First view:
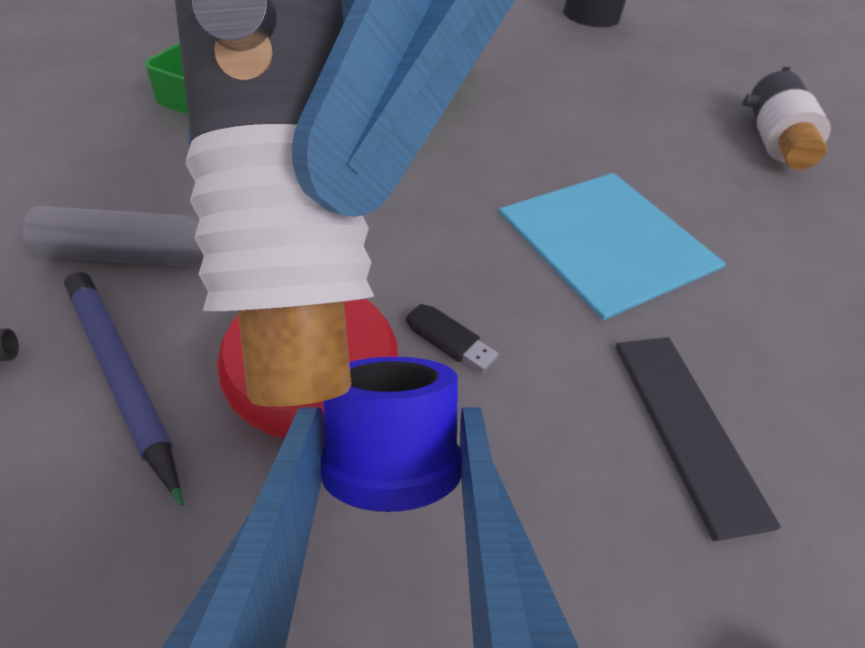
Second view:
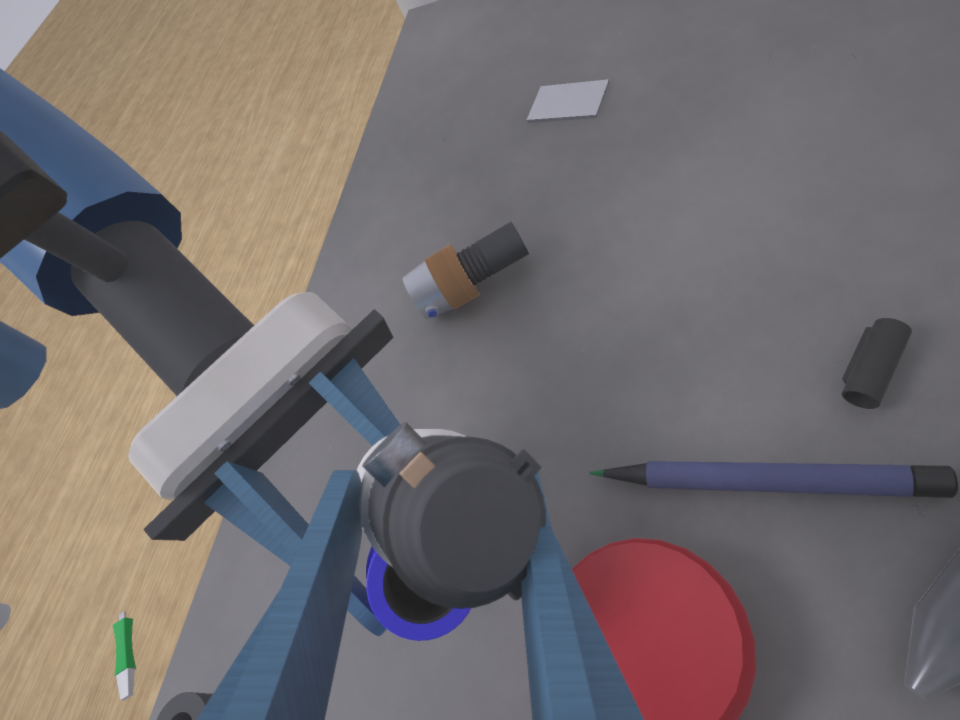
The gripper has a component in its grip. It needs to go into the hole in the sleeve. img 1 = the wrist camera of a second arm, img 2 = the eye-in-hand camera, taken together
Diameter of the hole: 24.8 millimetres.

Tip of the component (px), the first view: (300, 394)
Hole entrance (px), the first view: (390, 375)
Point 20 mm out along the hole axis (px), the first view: (389, 304)
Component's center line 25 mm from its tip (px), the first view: (289, 284)
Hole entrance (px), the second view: (422, 582)
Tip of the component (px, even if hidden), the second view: (404, 484)
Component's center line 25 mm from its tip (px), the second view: (417, 492)
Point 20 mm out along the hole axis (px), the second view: (425, 596)
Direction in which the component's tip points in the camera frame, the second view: [-0.26, 0.10, 0.96]
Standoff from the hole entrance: 5 mm
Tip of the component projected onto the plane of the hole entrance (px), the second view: (404, 484)
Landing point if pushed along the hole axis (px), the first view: (301, 412)

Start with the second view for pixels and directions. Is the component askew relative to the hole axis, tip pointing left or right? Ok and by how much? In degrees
8 degrees left

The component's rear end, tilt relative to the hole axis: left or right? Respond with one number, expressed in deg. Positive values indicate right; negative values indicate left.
8

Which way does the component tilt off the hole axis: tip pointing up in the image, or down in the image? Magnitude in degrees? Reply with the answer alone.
2 degrees up

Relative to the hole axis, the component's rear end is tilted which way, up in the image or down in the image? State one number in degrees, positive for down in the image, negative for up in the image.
2

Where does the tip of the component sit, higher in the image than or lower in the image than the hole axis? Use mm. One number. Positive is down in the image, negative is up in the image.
-32

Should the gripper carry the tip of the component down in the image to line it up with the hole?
Yes

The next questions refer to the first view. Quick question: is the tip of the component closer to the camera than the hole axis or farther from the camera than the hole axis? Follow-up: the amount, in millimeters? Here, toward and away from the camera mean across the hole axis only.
24 mm closer

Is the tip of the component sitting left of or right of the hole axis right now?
Left

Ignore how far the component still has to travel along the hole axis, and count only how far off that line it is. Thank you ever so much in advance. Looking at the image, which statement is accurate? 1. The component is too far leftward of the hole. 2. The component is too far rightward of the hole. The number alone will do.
1
